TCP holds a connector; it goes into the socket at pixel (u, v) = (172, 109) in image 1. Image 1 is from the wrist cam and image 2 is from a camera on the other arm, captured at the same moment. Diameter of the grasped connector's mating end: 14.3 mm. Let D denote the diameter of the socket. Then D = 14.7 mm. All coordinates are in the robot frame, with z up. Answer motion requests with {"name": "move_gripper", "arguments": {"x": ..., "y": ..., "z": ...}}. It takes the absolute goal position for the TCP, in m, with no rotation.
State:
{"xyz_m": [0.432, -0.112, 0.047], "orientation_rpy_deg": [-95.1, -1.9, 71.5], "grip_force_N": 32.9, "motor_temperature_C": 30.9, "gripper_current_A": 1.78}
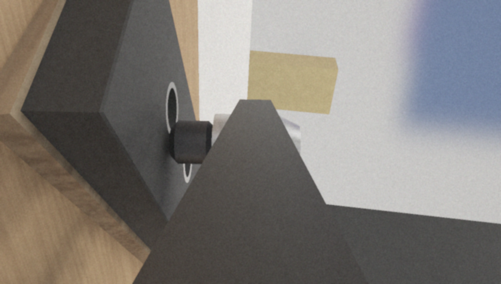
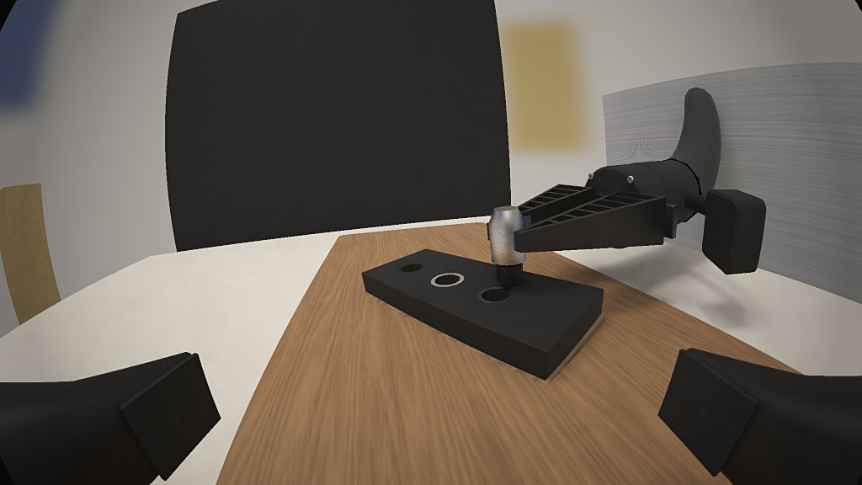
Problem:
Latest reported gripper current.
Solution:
1.78 A
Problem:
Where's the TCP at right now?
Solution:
[0.432, -0.112, 0.047]
